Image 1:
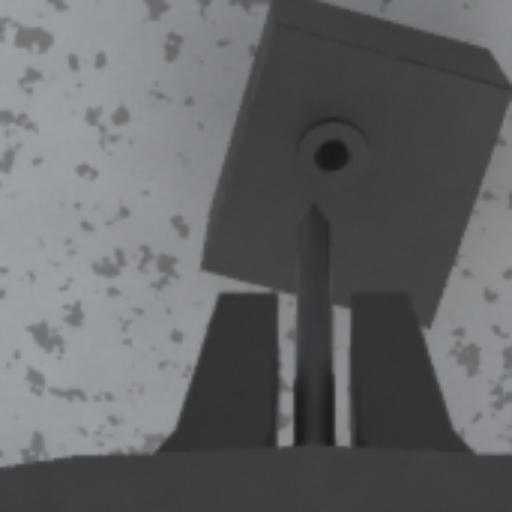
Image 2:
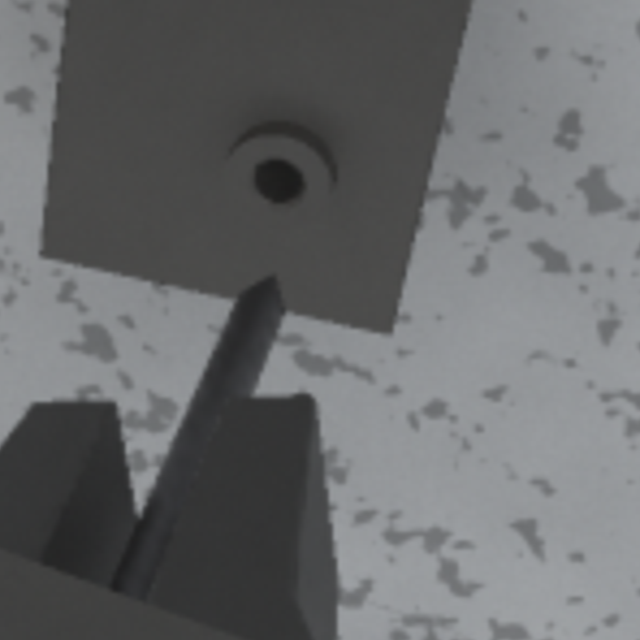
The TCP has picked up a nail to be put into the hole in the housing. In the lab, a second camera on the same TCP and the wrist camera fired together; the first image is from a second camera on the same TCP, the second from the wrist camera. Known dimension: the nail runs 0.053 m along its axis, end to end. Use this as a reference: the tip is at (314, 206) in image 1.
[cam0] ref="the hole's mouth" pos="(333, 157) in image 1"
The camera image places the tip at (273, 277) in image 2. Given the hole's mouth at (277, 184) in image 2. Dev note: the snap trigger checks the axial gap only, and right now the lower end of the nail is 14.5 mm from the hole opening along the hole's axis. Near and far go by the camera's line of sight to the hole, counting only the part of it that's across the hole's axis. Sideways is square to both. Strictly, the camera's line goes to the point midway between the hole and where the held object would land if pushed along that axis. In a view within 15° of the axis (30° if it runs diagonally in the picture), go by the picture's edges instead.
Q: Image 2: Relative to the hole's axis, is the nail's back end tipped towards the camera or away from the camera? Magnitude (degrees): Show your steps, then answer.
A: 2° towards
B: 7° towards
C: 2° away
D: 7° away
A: If it were straight, the nail would be seen about 34° from end-on
It's seen about 27° from end-on
Its back end leans 34 - 27 = 7° towards the camera, so its tip points away from the camera
=> B
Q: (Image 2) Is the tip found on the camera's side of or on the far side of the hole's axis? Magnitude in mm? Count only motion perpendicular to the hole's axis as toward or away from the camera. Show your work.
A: Image 2: tip at (273, 277), hole at (277, 184)
Image 1: tip at (314, 206), hole at (333, 157)
Let g be the gap along the axis, d the offset away from image 2's camera, and s the offset to the right in image 2
s ≈ 2.0 mm
In image 2 it looks 6.1 mm out along the axis: 0.53 g + 0.85 d - 0.01 s = 6.1
In image 1 it looks 5.0 mm out along the axis: 0.32 g - 0.81 d - 0.49 s = 5.0
Solving: g = 14.3 mm, d = -1.7 mm
=> 1.7 mm to the camera's side
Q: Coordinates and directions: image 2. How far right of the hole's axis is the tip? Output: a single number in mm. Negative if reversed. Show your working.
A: Tip at (273, 277), hole at (277, 184)
Gap along the axis ≈ 14.5 mm
Pushed straight in, it lands at (309, 175)
Its miss has a component of 26.9 px right
Scale that way ≈ 13.13 px/mm
Offset = 26.9 / 13.13 = 2.0 mm
=> 2.0
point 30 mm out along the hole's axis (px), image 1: (345, 256)
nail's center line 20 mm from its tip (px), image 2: (214, 417)
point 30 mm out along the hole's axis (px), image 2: (190, 420)
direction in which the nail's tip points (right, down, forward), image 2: [0.00, -0.52, 0.85]
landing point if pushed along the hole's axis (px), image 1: (311, 163)
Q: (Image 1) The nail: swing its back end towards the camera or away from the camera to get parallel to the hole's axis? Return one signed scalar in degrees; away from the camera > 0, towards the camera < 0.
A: -8
